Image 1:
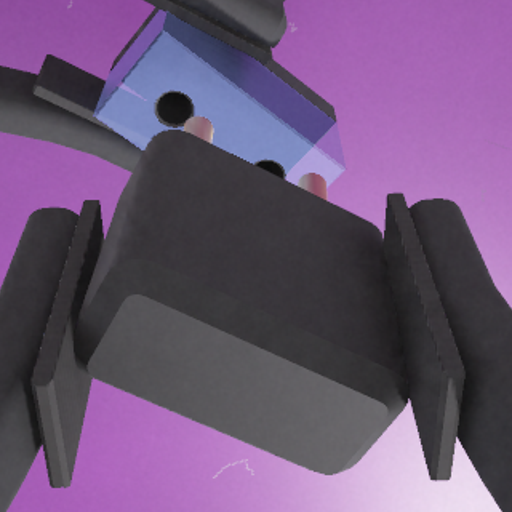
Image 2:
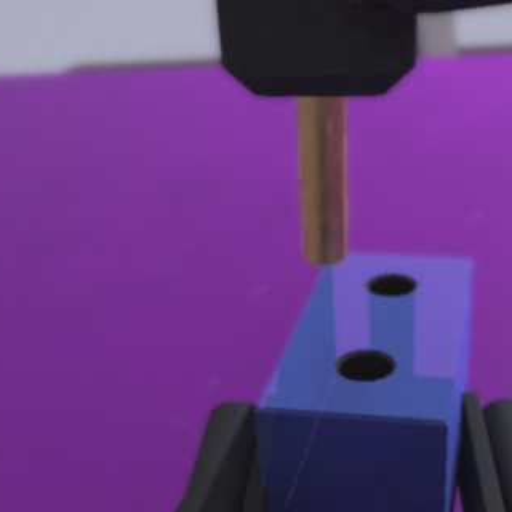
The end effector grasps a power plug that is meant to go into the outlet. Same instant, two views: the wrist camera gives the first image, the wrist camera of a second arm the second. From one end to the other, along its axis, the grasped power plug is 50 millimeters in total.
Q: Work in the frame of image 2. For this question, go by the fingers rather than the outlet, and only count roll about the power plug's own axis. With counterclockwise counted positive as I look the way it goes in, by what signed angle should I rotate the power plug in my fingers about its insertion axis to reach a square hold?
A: 29°
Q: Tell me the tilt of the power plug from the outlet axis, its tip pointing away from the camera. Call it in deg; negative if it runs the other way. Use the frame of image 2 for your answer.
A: 2
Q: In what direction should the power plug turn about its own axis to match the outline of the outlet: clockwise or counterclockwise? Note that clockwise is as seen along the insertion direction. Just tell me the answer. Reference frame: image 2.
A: clockwise
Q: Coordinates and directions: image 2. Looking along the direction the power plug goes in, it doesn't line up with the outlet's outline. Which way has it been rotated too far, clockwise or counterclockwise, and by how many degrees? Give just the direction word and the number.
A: counterclockwise 11
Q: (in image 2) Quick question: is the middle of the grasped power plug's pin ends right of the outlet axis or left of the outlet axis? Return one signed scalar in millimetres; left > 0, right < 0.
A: 6
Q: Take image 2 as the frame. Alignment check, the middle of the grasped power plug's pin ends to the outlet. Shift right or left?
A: right
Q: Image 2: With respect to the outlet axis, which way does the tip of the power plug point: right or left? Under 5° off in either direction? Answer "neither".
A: neither
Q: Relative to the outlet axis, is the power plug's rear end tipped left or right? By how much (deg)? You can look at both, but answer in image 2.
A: right, 1°
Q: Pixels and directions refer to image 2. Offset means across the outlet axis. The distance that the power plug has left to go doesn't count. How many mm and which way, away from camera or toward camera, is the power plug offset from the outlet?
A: 3 mm away from the camera.
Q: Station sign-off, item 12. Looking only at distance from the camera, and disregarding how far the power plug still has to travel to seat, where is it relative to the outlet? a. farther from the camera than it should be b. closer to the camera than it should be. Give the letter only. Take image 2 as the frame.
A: a
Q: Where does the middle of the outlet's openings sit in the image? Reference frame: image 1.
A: (221, 143)
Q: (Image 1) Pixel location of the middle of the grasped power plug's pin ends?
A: (256, 156)
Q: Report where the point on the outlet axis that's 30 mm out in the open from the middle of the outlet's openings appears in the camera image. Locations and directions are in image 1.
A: (214, 245)
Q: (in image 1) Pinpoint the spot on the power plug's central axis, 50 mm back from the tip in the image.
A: (238, 390)
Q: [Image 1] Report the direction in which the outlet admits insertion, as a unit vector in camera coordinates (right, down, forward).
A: [0.02, -0.49, 0.87]
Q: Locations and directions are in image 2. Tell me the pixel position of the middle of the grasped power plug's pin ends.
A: (325, 220)
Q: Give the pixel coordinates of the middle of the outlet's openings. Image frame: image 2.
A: (379, 321)
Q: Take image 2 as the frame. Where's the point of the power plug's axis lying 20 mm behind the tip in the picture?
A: (320, 24)
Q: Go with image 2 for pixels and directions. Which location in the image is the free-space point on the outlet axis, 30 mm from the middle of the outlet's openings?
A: (374, 37)
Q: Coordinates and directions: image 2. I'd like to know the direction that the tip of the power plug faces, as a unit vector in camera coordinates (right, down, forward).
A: [-0.01, 0.83, 0.56]
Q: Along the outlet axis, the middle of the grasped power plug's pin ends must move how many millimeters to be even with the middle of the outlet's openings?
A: 11 mm
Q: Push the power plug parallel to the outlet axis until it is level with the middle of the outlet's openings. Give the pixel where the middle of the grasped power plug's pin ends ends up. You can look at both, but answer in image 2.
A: (330, 309)
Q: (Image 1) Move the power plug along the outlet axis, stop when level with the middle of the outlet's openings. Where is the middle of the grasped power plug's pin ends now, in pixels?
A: (255, 125)
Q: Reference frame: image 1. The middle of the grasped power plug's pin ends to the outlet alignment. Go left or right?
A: left
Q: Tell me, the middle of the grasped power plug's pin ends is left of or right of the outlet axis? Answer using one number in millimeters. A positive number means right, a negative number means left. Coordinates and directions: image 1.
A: 5
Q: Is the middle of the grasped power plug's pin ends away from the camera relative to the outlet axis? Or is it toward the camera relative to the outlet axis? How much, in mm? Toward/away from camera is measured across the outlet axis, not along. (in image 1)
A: toward, 3 mm
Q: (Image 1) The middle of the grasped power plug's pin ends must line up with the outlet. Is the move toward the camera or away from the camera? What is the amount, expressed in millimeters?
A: away, 3 mm
